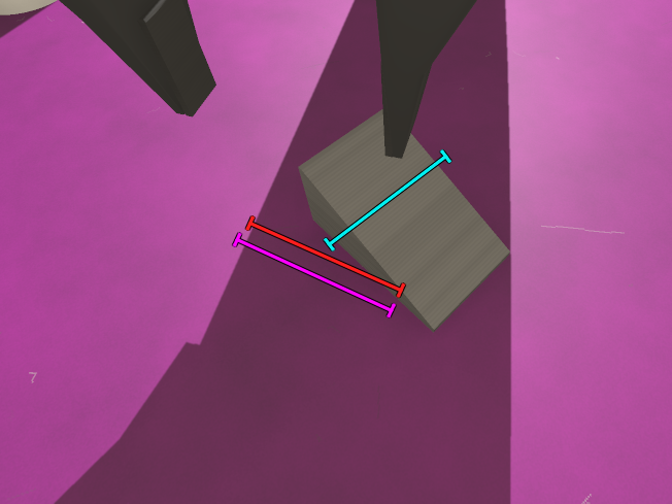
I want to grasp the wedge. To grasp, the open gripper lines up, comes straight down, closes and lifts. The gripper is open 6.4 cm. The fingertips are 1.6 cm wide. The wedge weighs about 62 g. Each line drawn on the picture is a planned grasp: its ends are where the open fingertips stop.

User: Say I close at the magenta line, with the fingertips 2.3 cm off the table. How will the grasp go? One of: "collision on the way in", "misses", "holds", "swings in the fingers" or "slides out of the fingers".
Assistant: misses
